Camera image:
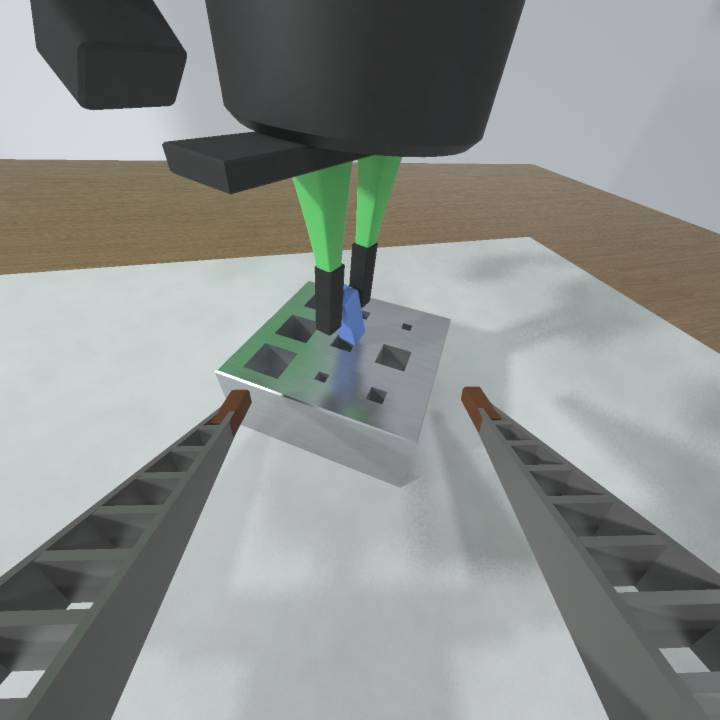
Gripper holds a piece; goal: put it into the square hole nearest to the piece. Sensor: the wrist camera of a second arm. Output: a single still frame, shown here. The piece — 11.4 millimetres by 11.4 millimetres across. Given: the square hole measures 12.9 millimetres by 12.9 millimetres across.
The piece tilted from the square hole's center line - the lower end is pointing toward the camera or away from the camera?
Away
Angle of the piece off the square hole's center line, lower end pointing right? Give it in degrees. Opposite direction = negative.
8.9
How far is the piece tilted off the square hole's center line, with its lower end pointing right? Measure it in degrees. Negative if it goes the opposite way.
8.9
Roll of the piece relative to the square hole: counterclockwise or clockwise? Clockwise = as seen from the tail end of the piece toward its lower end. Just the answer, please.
Clockwise
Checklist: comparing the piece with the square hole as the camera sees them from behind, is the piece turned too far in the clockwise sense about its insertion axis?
Yes
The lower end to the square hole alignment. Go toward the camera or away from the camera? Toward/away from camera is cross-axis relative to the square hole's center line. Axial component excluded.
Toward
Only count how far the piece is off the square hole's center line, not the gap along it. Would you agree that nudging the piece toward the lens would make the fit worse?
No
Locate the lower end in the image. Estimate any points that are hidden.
[352, 335]
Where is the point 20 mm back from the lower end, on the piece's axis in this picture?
[348, 319]
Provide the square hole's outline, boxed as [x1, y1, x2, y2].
[330, 333, 358, 351]
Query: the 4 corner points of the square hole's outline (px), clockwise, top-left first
[339, 333], [358, 338], [350, 351], [330, 345]
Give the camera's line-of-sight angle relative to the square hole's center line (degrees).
48.6°
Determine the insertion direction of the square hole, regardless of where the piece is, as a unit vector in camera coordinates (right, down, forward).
[-0.07, 0.71, 0.70]
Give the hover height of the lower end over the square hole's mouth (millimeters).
4 mm
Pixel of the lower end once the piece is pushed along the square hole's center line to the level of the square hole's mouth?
[352, 339]
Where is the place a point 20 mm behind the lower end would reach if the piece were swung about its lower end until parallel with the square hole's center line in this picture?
[354, 308]
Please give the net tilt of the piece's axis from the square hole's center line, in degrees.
25.5°
